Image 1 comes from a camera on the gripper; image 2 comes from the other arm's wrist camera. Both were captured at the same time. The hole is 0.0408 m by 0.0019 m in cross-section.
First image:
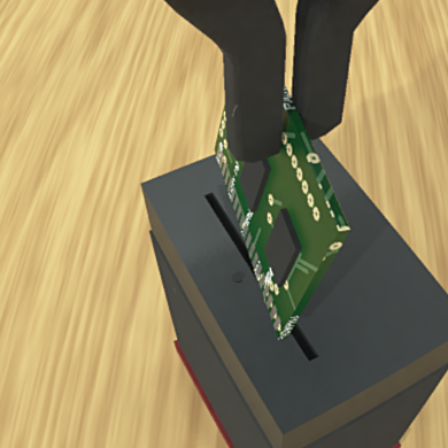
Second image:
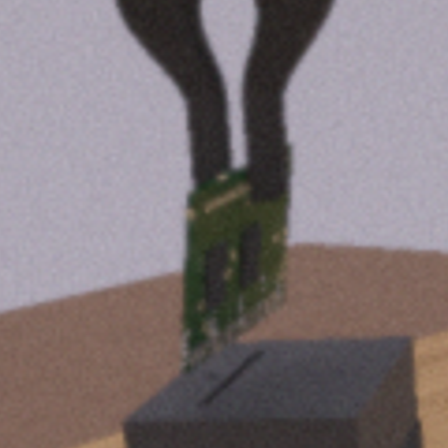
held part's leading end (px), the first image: (246, 236)
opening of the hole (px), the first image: (256, 269)
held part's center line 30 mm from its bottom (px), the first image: (287, 118)
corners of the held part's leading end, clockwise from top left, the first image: (214, 151), (221, 150), (286, 337), (277, 339)
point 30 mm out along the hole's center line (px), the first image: (255, 157)
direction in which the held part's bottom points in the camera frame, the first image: [-0.22, 0.60, 0.77]
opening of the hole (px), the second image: (233, 376)
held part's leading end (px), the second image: (235, 337)
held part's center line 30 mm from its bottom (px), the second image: (242, 177)
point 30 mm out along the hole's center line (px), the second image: (218, 211)
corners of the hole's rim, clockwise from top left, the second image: (196, 405), (256, 350), (265, 350), (207, 405)
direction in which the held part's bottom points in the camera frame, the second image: [-0.04, 0.95, 0.32]
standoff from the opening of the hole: 6.4 mm
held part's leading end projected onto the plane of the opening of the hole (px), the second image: (238, 371)
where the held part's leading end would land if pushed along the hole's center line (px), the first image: (247, 256)

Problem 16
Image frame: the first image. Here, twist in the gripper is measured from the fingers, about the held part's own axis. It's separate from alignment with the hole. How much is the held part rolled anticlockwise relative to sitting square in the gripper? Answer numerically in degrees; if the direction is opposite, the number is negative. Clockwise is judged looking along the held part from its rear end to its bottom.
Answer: -11

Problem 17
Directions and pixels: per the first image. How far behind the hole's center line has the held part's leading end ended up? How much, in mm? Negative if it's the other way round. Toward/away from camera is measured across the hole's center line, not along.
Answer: +3.0

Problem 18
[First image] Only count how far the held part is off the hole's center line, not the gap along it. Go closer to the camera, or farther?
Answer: Closer.

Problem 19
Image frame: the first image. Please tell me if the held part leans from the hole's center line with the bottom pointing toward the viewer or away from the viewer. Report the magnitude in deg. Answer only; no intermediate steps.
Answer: away, 2°

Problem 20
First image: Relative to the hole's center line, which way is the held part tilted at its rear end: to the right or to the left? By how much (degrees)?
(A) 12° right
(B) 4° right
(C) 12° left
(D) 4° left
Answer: A

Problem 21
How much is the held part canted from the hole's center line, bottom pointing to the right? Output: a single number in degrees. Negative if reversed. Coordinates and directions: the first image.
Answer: -12

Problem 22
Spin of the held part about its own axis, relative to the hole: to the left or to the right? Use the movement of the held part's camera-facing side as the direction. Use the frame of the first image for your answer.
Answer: left

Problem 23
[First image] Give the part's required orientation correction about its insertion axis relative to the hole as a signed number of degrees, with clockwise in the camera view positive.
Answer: -11°

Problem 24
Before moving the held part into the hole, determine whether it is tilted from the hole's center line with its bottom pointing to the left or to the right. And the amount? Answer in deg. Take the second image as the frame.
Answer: left, 7°

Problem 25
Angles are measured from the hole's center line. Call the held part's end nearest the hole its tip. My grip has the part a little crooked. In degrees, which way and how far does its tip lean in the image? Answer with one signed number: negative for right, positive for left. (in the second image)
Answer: 7°

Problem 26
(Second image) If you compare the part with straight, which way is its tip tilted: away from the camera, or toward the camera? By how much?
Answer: Away from the camera, 9 degrees

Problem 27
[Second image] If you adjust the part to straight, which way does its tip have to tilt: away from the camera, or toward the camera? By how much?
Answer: Toward the camera, 9 degrees
